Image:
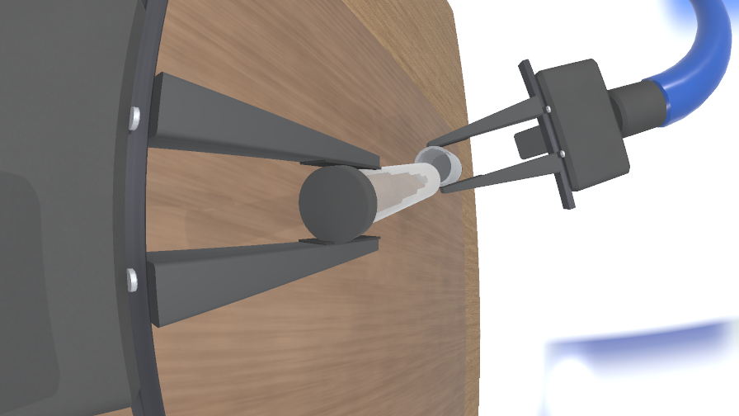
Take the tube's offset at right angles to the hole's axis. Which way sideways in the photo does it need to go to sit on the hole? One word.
right
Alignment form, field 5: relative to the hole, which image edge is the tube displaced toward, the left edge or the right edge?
Left edge
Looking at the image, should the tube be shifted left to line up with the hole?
No
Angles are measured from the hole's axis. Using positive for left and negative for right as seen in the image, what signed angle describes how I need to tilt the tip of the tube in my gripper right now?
3.4°
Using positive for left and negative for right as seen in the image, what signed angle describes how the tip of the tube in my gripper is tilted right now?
-3.4°
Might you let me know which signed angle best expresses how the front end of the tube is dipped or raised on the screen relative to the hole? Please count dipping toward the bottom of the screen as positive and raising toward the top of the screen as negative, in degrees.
-4.1°
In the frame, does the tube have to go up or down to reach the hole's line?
It has to go up in the frame.
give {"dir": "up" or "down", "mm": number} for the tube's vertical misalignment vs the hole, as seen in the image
{"dir": "down", "mm": 9}
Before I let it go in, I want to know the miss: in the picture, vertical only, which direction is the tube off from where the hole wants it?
Down
